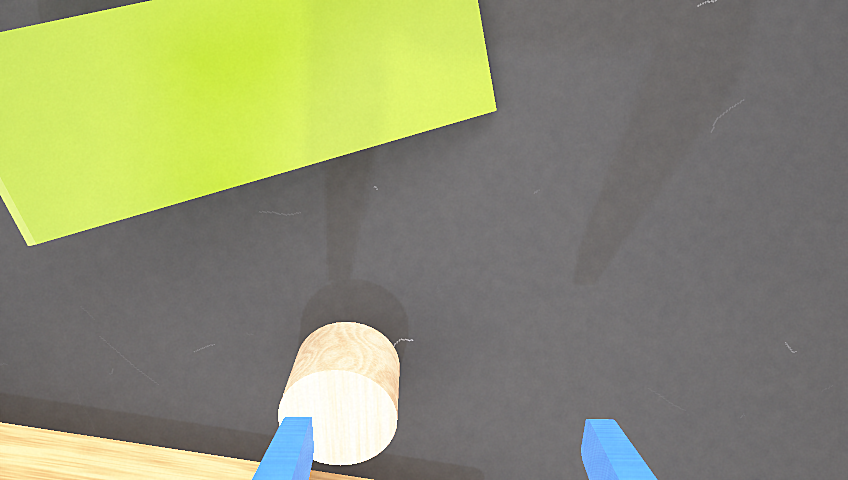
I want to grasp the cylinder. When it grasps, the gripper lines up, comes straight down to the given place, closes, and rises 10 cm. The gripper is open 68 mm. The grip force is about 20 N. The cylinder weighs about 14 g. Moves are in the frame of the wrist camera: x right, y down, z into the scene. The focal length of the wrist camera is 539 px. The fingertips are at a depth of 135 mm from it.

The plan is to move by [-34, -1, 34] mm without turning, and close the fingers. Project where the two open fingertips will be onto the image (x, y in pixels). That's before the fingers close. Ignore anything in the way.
[226, 392] and [443, 394]

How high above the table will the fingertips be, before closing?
11 mm

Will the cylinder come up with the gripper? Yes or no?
Yes

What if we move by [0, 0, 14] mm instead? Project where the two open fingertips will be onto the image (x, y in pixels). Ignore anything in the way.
[323, 414] and [568, 416]

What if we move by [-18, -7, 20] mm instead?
[266, 383] and [502, 385]

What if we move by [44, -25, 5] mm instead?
[488, 329] and [747, 332]
